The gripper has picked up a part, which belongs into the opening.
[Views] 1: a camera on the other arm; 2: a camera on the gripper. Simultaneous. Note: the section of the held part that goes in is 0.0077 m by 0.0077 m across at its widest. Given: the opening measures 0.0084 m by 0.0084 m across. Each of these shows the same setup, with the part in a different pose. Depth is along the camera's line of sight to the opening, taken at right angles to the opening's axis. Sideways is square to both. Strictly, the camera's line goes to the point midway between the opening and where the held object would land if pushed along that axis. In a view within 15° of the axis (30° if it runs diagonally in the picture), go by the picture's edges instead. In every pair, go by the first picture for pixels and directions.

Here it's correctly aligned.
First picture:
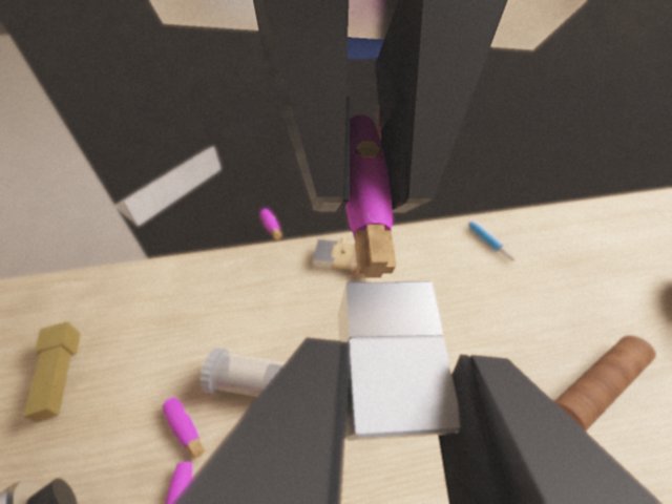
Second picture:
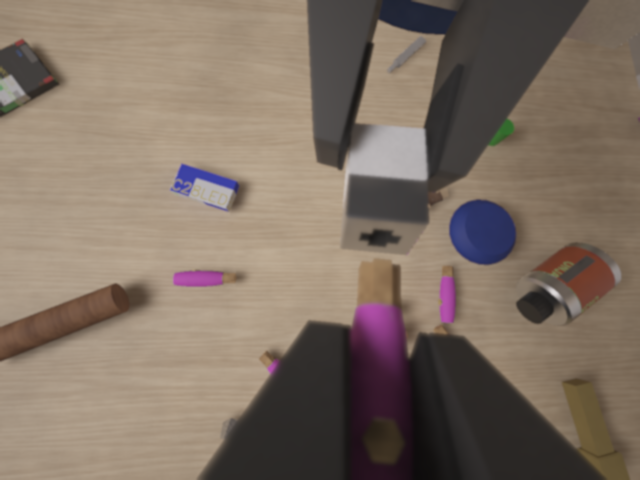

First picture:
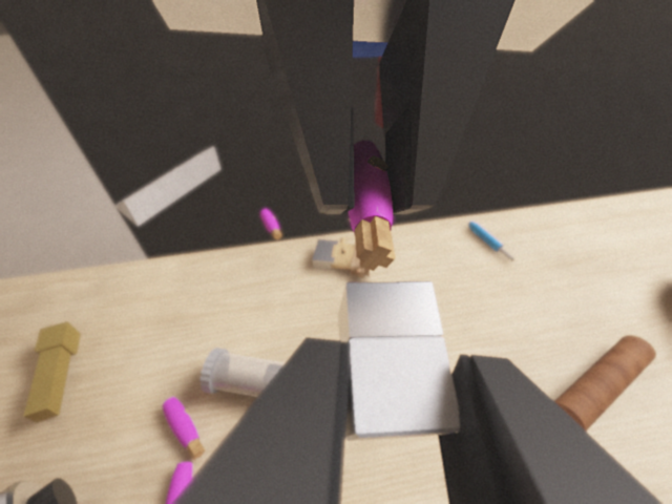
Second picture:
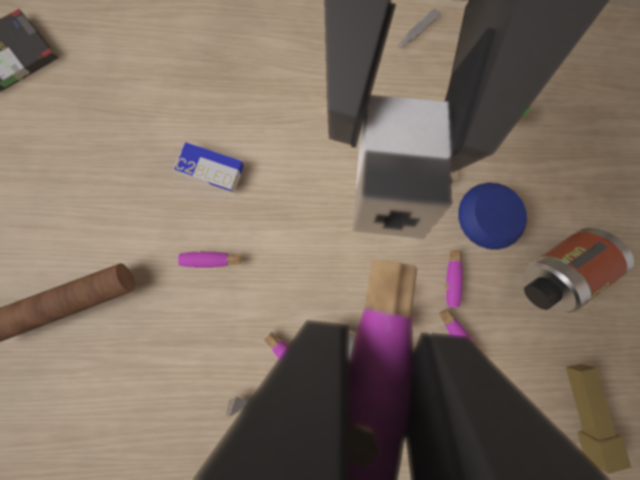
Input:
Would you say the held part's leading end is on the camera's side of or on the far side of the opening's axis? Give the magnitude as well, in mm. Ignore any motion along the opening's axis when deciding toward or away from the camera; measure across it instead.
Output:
0.1 mm to the camera's side

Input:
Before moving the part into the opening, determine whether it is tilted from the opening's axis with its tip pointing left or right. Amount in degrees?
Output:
0 degrees

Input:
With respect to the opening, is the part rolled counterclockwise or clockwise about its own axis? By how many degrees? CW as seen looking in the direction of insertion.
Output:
22 degrees counterclockwise

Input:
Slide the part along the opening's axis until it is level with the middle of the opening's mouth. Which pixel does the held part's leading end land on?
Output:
[381, 297]

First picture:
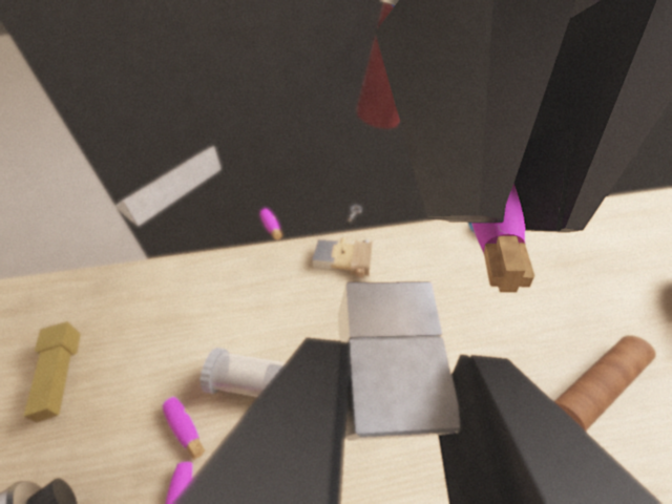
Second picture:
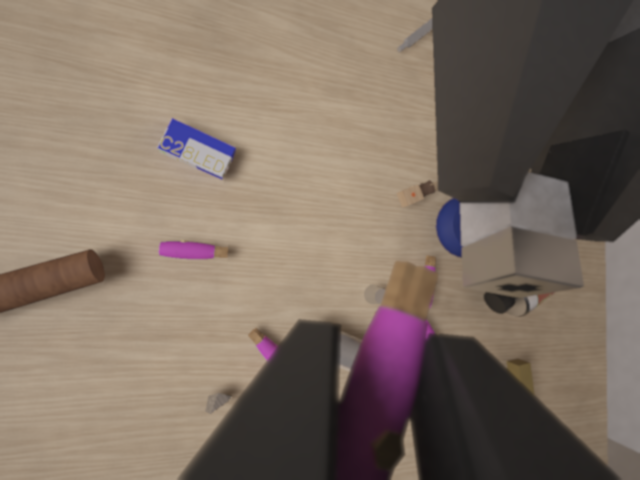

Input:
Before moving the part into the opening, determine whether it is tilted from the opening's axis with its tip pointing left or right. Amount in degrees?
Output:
7 degrees left

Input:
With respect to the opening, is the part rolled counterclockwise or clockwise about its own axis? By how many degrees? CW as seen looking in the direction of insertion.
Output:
15 degrees clockwise

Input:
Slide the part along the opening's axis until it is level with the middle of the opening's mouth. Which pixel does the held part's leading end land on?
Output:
[513, 287]

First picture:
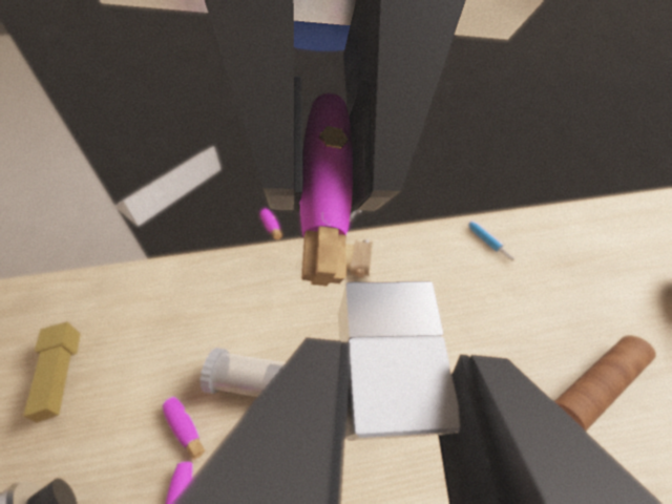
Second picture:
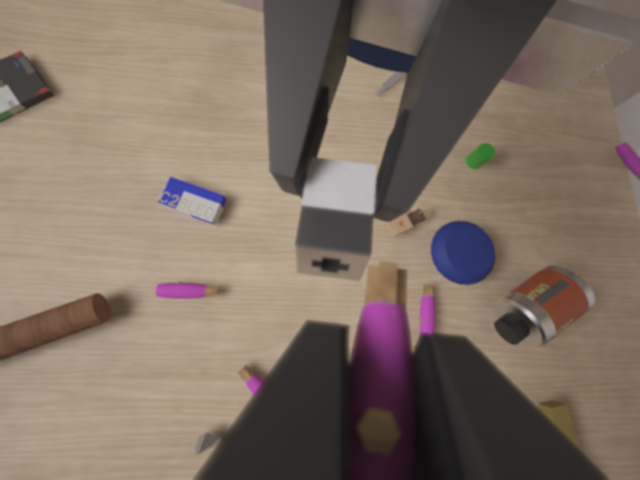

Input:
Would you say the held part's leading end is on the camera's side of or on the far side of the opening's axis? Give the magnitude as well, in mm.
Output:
6.8 mm to the camera's side

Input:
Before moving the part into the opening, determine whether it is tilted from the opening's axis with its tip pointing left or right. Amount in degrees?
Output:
4 degrees left

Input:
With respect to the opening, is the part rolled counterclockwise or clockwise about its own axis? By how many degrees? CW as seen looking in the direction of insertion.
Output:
9 degrees counterclockwise

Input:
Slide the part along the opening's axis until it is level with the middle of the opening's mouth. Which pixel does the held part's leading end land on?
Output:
[323, 288]
